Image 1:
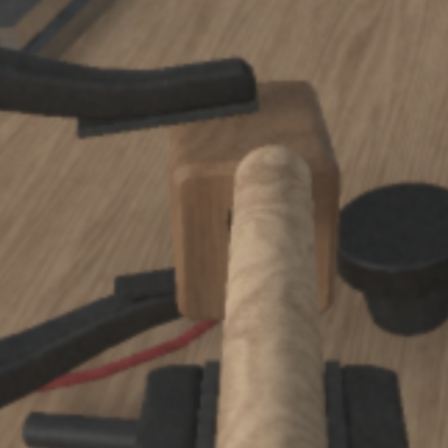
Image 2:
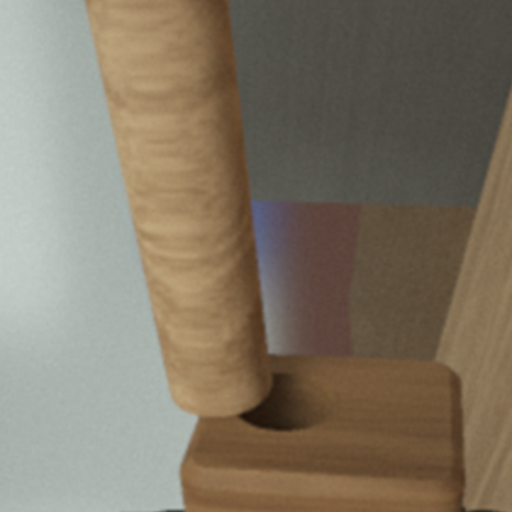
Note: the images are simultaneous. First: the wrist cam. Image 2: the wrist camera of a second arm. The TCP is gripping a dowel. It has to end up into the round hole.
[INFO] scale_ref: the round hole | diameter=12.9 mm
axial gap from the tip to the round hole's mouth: 1.1 mm
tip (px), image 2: (221, 385)
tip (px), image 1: (272, 181)
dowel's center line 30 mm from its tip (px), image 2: (179, 131)
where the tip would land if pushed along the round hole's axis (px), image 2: (221, 392)
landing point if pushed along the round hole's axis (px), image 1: (272, 177)
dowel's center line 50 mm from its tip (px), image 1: (272, 370)
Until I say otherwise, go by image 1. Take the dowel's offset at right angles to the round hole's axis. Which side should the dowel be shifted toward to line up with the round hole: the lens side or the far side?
the far side
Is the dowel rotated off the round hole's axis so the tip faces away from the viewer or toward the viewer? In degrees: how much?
away, 3°
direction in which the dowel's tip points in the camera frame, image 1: [0.02, -0.59, 0.81]
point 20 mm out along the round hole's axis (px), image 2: (278, 238)
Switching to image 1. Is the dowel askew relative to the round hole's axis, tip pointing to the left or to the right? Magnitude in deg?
right, 5°
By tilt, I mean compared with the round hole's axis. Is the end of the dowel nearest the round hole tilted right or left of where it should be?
right
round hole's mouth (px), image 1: (266, 220)
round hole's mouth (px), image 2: (285, 400)
